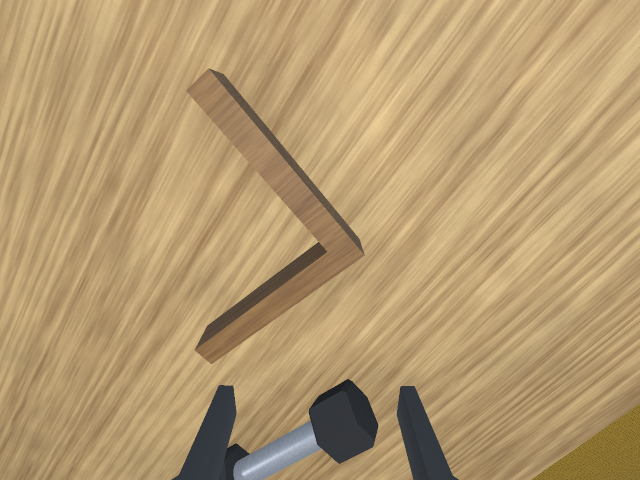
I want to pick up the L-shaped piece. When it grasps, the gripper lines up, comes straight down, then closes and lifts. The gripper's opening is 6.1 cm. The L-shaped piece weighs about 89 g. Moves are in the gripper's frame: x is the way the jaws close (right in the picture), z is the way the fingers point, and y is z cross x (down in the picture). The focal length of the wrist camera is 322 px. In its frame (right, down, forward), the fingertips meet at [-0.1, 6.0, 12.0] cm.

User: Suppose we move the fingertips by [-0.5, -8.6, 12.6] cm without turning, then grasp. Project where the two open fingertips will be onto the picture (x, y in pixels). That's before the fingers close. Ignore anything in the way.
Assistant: [263, 135] and [358, 136]

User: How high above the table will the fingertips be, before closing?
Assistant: 1.2 cm

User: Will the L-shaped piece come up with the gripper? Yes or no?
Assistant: No

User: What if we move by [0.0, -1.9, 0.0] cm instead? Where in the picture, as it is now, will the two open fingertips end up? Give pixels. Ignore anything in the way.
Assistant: [230, 359] and [403, 360]

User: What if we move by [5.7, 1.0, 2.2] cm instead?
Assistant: [376, 375] and [511, 376]
